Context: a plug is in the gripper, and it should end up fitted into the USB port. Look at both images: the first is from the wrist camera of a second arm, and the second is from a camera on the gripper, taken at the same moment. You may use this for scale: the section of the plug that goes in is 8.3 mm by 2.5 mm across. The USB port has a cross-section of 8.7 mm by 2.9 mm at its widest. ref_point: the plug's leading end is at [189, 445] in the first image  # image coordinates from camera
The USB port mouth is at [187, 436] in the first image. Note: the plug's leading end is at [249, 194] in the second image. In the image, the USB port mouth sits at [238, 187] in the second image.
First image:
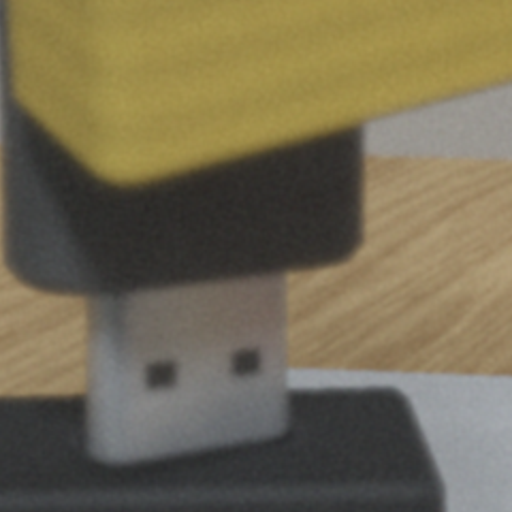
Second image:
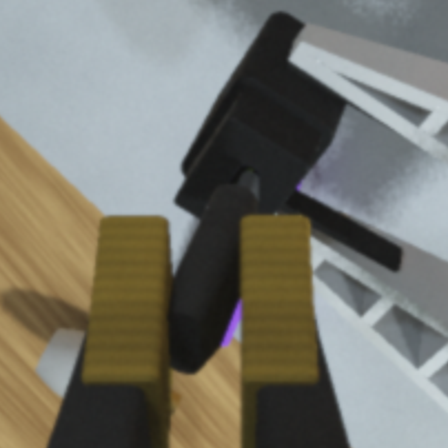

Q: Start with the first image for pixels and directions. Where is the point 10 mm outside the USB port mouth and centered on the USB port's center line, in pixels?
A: [180, 185]
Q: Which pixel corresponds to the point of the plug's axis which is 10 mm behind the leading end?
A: [187, 188]
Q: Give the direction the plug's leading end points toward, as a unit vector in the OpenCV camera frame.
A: [0.01, 0.99, 0.11]
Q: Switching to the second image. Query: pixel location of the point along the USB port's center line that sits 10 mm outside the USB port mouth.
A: [217, 231]
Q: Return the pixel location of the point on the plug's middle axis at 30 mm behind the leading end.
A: [184, 342]
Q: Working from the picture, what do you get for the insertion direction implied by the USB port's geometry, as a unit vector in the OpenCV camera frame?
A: [0.27, -0.65, 0.71]
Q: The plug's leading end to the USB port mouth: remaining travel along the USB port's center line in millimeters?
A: 0.2 mm
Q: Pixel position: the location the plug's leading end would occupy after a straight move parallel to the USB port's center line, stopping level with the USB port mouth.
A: [250, 193]
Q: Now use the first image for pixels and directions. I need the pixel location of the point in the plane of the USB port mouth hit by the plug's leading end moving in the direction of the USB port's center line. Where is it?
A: [189, 451]
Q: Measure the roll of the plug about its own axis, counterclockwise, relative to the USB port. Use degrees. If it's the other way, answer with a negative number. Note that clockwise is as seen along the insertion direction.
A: 27
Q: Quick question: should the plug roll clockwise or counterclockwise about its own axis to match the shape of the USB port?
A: Clockwise
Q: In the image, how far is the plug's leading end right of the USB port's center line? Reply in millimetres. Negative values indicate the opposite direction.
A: 0.1
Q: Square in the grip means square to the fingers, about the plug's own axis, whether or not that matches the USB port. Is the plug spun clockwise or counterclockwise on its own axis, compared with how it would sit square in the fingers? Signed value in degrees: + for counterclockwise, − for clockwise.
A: -1
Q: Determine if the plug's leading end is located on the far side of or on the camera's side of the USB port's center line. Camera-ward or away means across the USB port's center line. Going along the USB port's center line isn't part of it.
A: Camera's side
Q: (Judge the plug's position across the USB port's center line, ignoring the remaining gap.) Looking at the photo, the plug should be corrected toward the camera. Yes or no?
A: No
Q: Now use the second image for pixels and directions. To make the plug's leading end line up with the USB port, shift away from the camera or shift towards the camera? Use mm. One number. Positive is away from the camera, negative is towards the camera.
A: -0.2
